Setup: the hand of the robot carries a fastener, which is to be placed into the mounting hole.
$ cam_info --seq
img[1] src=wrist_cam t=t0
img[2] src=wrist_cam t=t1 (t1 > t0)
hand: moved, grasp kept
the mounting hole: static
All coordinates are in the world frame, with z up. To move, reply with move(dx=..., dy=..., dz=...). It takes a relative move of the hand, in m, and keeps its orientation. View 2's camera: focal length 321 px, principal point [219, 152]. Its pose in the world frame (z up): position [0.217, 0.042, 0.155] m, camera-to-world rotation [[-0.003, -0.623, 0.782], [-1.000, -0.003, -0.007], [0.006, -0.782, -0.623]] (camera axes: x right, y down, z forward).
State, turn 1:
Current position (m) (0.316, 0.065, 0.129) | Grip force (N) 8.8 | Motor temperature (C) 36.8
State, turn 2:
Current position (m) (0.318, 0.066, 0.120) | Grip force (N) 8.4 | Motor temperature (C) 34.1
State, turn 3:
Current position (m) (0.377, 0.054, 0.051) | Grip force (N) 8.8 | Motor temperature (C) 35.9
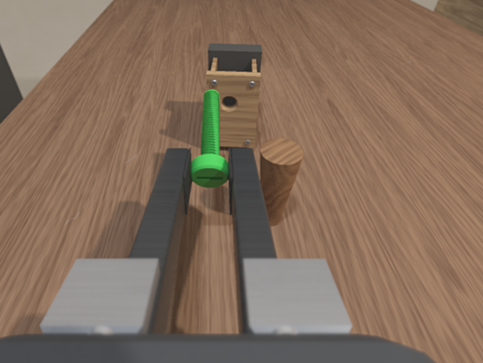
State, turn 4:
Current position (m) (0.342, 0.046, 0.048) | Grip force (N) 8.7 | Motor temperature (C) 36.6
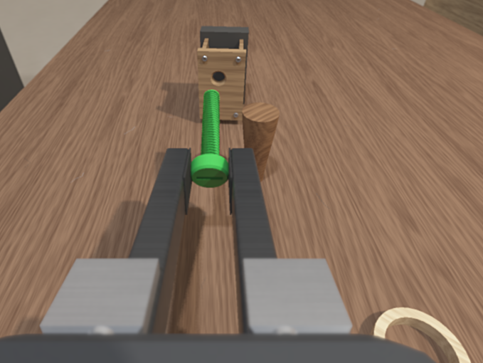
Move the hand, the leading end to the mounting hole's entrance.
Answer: move(dx=0.059, dy=-0.004, dz=-0.017)

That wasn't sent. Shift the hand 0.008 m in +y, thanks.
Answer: move(dx=0.000, dy=0.008, dz=0.000)
